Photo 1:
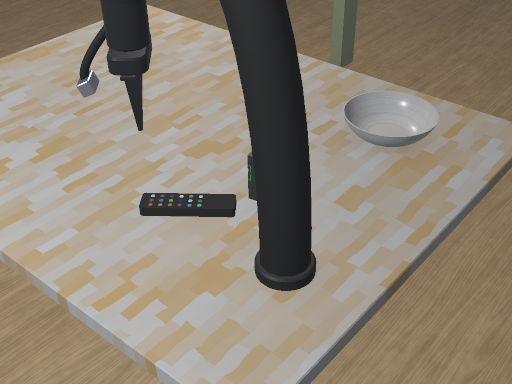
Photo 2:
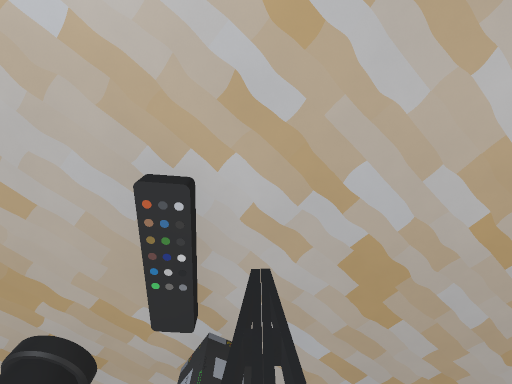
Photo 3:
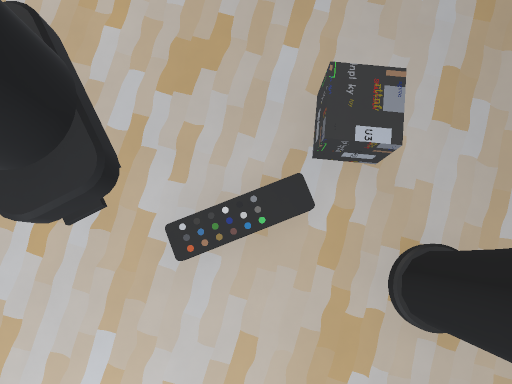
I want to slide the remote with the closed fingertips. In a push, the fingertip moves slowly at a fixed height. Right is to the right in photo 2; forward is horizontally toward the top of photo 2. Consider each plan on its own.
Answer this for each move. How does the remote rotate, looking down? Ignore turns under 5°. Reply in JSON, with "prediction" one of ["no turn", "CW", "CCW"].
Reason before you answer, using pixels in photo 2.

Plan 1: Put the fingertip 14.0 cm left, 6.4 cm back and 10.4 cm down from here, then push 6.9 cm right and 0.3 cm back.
Center of mass: (171, 262)
Path: (98, 248) to (177, 251)
Looking along the push, its line passes 0.8 cm left of the center of mass.
Pushing on the left turns it clockwise.
Answer: {"prediction": "CW"}

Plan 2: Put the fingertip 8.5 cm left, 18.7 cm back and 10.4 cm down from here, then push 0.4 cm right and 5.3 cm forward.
Center of mass: (171, 262)
Path: (178, 344) to (175, 308)
The line of the push goes through the center of mass.
That leaves almost no lever to turn it.
Answer: {"prediction": "no turn"}
